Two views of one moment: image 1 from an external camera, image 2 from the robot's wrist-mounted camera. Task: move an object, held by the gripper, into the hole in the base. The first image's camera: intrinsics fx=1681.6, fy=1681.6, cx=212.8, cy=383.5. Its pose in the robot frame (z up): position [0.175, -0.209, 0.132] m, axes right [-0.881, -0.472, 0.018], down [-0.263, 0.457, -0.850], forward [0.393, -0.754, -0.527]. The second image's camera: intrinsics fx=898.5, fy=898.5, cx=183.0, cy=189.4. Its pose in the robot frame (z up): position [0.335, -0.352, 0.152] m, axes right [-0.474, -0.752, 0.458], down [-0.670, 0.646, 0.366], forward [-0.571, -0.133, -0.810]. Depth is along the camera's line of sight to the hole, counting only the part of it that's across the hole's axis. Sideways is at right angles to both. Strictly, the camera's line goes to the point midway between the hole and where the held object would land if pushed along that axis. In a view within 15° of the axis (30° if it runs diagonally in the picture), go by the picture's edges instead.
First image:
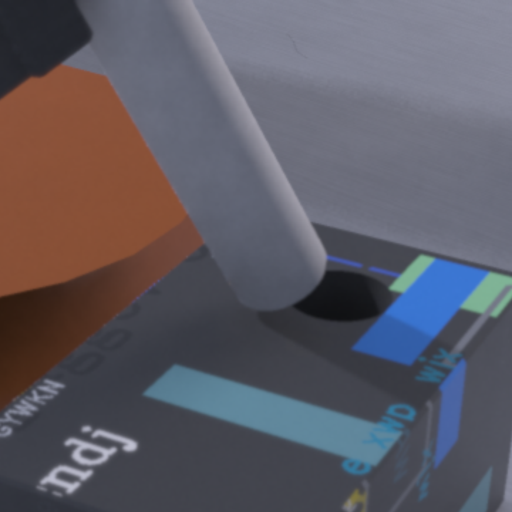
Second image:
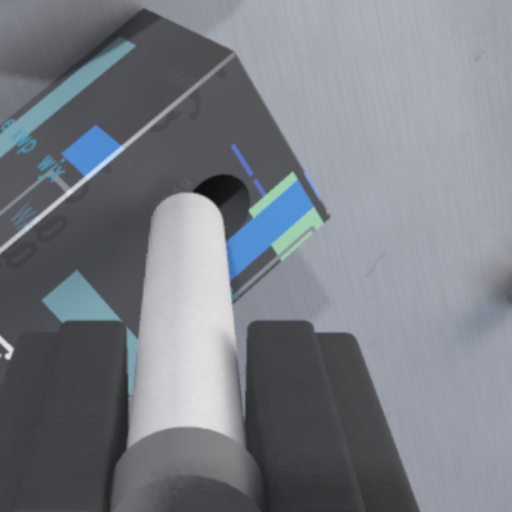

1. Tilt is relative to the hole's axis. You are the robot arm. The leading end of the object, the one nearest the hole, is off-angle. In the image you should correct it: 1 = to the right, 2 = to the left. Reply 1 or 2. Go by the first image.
2

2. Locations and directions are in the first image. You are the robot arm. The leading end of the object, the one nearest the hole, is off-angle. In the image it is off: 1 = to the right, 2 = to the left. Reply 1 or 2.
1

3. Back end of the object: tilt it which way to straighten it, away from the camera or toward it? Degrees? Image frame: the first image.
Away from the camera, 12°

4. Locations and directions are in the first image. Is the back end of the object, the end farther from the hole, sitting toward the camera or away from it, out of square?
Toward the camera

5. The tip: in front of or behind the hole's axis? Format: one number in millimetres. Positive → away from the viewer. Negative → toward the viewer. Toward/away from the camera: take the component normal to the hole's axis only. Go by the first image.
-4

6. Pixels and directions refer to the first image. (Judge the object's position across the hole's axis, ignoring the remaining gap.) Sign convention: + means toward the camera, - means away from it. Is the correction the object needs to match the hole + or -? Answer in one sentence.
The correction is -.

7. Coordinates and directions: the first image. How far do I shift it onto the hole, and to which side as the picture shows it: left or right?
7 mm to the right

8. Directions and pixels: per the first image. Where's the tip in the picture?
(283, 279)

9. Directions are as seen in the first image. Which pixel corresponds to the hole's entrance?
(339, 295)

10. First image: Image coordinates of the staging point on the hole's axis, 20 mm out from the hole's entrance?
(349, 141)

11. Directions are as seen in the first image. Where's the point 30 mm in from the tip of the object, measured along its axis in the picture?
(171, 78)

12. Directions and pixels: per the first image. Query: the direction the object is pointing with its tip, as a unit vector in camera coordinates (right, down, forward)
[0.43, 0.68, 0.60]

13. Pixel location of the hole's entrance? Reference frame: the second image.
(216, 210)

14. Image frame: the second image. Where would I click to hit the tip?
(186, 225)

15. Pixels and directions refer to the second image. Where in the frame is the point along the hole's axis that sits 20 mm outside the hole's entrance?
(282, 261)

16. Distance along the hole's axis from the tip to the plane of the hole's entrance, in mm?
4 mm

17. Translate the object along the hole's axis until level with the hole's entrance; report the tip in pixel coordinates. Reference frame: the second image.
(176, 215)

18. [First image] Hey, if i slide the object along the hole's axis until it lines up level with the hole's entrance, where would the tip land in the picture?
(282, 307)

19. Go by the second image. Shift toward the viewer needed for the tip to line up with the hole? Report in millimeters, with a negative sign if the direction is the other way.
-6

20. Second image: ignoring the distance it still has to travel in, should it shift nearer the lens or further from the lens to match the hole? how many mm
further from the lens, 6 mm

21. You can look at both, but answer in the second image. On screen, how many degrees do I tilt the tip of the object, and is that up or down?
15°, down

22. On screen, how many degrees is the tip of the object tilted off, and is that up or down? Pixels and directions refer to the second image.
15°, up
